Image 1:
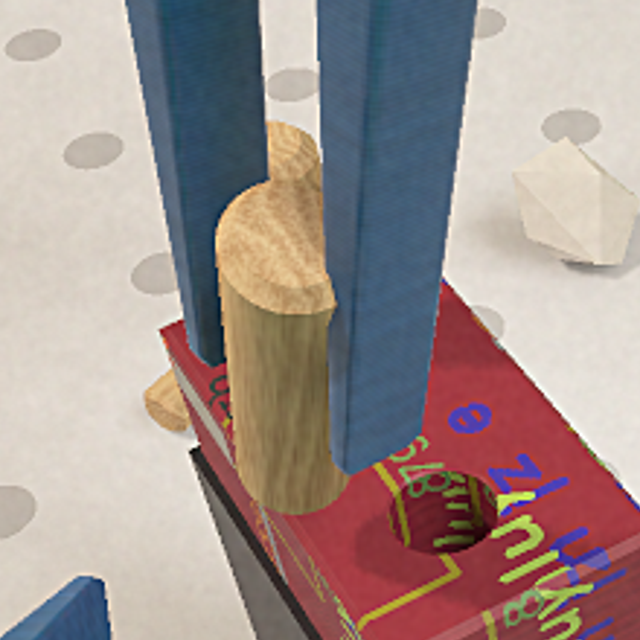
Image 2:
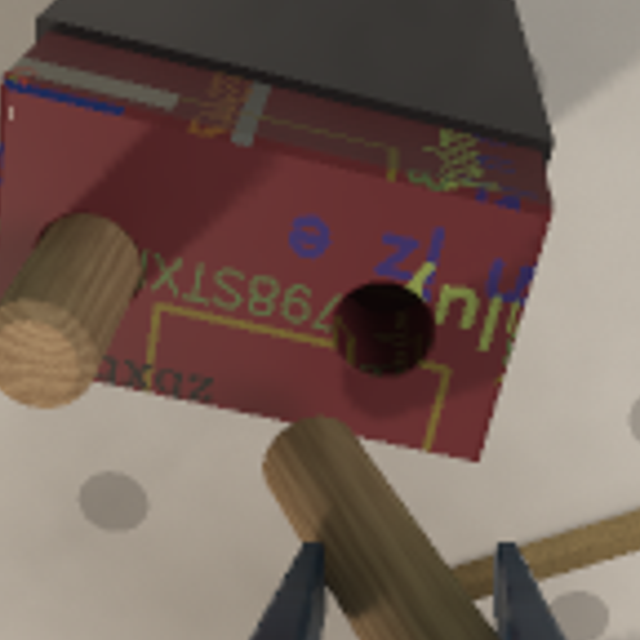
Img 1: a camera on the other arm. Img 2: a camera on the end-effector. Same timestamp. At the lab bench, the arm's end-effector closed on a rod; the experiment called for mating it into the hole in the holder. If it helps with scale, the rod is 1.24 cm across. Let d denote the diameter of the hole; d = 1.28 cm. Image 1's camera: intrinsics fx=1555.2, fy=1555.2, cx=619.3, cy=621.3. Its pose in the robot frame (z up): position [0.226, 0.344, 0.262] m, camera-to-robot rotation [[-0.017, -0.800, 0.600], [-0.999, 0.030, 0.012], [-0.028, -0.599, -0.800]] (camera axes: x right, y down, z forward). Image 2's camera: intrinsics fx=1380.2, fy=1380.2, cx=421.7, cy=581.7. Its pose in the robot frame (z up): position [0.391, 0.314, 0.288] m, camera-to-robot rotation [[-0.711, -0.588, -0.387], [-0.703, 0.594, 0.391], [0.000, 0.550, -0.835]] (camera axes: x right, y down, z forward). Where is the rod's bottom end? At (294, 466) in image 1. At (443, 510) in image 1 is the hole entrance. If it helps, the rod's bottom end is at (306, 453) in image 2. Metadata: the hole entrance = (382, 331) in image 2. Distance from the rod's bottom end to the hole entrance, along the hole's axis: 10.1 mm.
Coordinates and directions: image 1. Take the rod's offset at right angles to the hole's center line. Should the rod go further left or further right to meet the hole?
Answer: right
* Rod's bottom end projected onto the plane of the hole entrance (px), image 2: (312, 417)
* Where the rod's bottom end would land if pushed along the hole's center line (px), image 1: (311, 525)
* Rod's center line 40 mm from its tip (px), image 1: (294, 292)
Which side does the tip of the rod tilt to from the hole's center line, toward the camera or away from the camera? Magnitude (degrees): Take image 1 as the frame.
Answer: Away, 23°
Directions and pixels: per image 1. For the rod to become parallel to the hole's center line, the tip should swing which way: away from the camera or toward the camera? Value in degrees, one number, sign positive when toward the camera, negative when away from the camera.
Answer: 23
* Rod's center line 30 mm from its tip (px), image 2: (398, 594)
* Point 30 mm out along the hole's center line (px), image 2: (375, 442)
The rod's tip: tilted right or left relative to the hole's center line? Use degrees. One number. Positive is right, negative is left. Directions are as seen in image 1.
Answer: -7
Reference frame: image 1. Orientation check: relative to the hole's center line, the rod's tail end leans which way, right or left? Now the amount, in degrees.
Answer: Right, 7°
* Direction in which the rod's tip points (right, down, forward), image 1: [-0.19, 0.28, 0.94]
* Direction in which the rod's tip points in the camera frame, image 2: [-0.39, -0.58, 0.72]
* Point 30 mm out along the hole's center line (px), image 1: (407, 315)
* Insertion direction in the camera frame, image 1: [0.03, 0.60, 0.80]
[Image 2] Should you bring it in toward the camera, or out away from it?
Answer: In toward the camera
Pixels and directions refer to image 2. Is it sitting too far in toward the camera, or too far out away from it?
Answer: Too far out away from it
